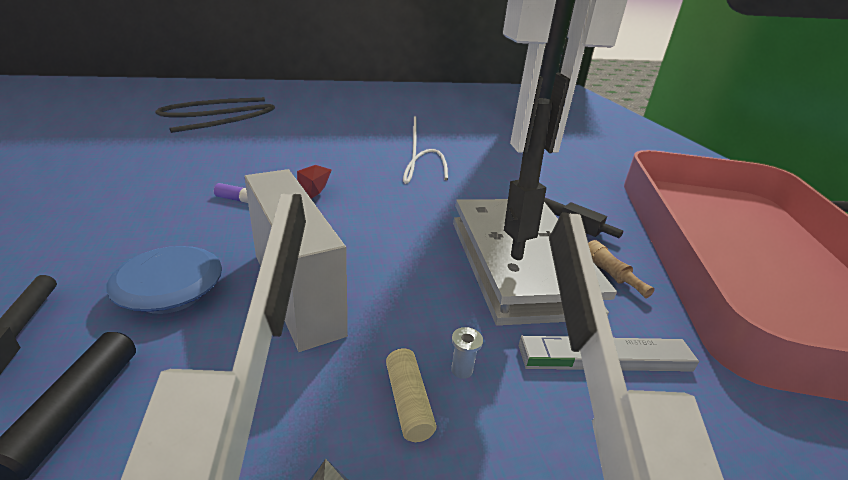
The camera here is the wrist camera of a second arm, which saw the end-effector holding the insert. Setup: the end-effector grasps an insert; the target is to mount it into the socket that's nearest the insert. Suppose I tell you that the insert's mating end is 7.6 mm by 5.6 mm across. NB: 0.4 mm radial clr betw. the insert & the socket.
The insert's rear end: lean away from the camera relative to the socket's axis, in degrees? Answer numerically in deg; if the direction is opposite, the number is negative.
-1

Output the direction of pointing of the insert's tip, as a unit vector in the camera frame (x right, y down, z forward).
[-0.01, 0.84, 0.54]

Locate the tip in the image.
[516, 256]

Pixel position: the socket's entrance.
[513, 267]

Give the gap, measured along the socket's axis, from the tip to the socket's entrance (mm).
10.0 mm

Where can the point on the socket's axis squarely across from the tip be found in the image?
[516, 252]

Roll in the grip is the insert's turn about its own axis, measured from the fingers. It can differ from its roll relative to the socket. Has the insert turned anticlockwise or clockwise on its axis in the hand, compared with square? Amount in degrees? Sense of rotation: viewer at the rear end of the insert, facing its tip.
Can't tell exactly from this view: probably between 5° clockwise and 27° anticlockwise. A closer look or another angle would help.

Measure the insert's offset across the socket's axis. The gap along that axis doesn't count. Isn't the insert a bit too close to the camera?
Yes

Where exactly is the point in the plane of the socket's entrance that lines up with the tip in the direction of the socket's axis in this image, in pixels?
[513, 271]

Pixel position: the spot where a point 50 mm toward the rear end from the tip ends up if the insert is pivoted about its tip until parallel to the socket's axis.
[535, 173]

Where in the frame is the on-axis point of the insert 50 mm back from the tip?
[530, 173]

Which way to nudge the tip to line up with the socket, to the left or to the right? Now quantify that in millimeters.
Left, 0.5 mm

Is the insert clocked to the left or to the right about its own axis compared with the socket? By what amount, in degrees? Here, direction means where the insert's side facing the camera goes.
Can't tell exactly from this view: probably between 7° left and 25° right. I'd look again from closer, or from another side.

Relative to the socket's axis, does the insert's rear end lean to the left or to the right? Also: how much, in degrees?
Left, 3°

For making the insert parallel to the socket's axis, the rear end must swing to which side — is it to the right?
Yes
